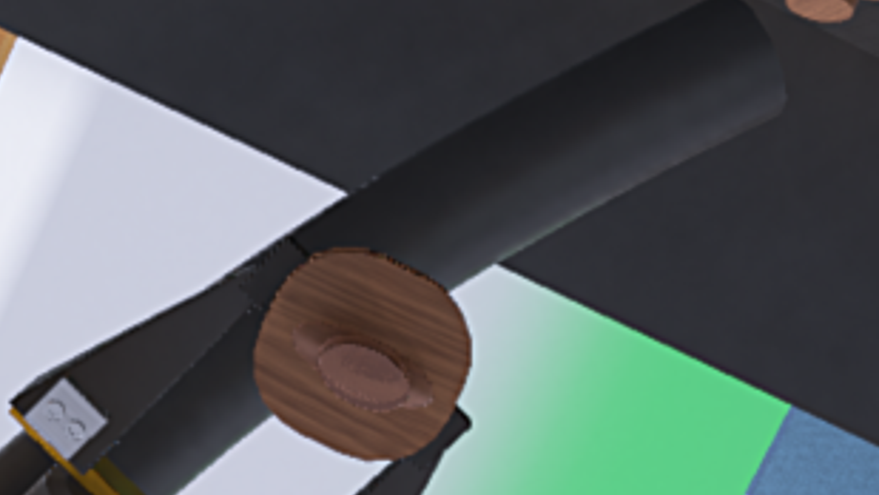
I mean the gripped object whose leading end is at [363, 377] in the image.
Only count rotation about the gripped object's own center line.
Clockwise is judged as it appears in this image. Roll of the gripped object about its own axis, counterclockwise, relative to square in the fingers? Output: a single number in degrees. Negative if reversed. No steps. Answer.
19
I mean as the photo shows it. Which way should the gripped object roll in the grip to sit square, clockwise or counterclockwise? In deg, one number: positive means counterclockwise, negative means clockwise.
-19
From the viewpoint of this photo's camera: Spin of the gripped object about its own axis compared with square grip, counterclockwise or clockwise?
Counterclockwise
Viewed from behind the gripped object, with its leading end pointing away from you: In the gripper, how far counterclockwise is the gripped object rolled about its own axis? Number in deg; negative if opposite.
-19
